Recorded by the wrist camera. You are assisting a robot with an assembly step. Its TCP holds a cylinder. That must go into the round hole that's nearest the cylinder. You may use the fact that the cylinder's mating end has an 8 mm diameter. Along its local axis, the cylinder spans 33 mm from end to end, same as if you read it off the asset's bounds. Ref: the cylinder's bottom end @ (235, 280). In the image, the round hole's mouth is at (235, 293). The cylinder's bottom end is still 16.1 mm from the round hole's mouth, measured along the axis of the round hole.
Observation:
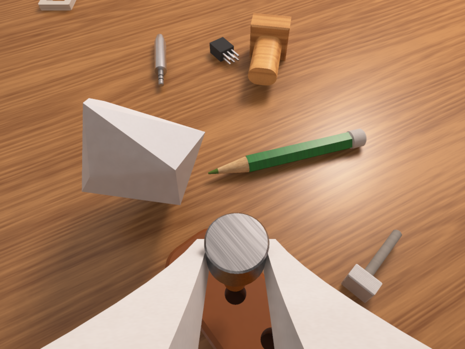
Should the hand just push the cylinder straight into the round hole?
Yes. It's lined up and straight, so push it straight in.

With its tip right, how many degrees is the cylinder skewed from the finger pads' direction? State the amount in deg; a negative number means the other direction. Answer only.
-1

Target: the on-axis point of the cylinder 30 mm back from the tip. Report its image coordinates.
(236, 245)

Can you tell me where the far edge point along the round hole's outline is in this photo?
(235, 282)

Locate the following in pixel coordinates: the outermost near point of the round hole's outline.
(235, 304)

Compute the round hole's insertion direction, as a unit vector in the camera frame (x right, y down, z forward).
[0.00, 0.56, 0.83]

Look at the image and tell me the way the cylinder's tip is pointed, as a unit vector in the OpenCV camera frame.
[-0.02, 0.56, 0.83]

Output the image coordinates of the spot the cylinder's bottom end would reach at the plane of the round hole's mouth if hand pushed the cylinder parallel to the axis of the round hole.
(235, 293)

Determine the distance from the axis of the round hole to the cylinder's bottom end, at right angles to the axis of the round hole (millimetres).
0 mm

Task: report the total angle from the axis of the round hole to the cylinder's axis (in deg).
1°
